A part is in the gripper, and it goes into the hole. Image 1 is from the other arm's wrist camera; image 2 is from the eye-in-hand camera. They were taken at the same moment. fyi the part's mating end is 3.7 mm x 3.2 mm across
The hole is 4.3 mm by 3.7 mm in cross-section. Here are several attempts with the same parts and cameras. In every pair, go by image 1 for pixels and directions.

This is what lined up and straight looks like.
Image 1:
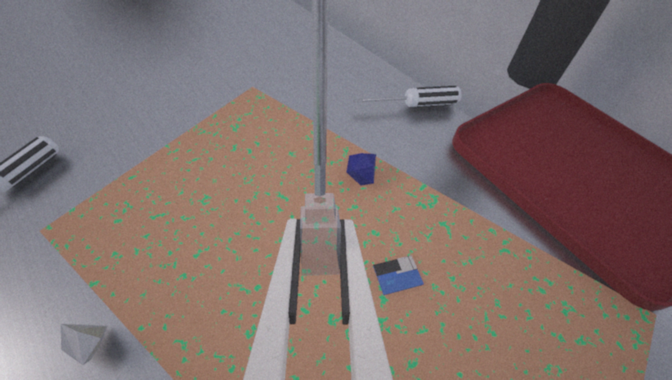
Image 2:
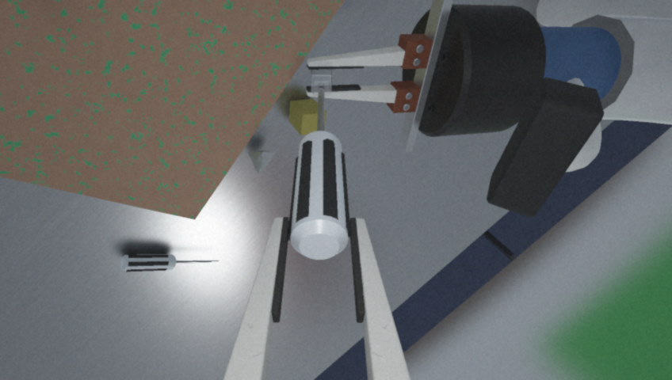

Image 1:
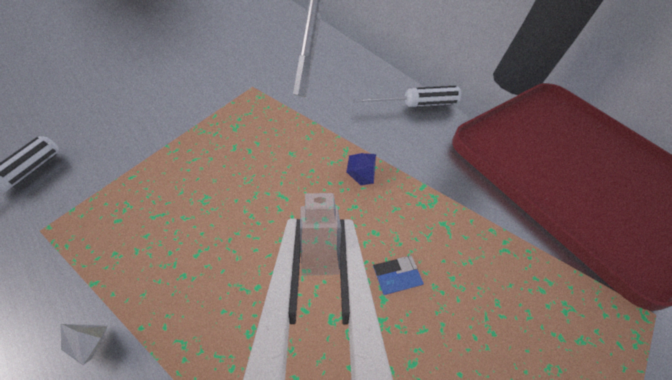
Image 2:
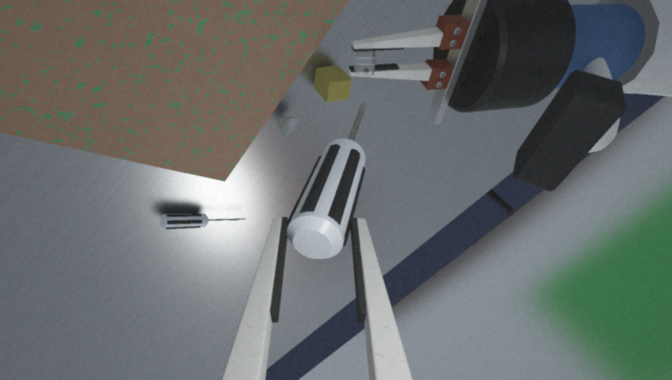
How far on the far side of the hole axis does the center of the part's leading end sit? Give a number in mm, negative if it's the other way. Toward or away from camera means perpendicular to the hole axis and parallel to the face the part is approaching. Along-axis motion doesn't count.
+3.2

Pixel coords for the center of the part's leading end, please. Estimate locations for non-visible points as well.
(299, 96)

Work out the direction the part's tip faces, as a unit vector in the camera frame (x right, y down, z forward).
[-0.20, 0.96, 0.21]

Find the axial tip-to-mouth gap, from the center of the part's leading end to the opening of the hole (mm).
30.0 mm

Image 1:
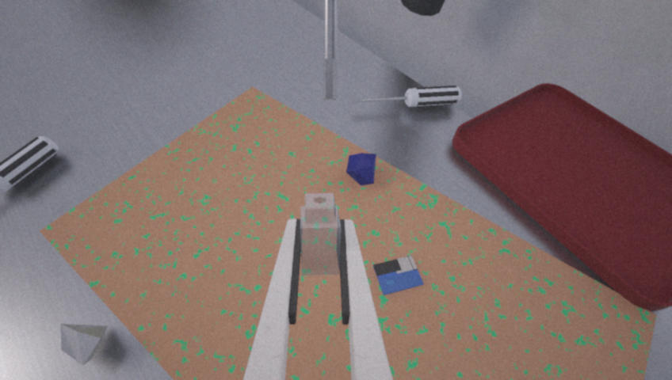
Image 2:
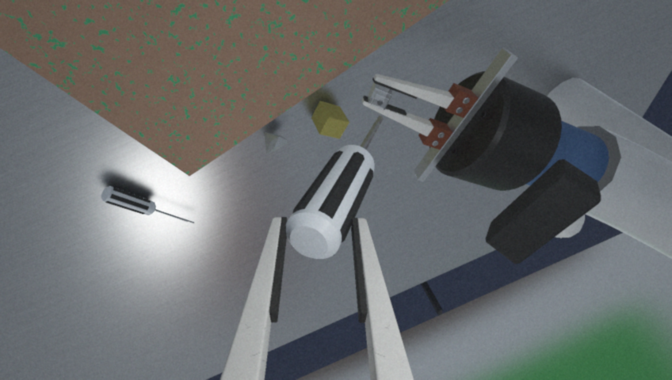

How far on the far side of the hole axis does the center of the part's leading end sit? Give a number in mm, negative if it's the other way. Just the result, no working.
+1.3

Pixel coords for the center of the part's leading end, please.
(329, 99)

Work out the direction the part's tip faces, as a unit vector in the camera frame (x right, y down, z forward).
[-0.01, 0.97, 0.24]

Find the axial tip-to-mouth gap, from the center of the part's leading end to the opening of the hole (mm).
29.5 mm
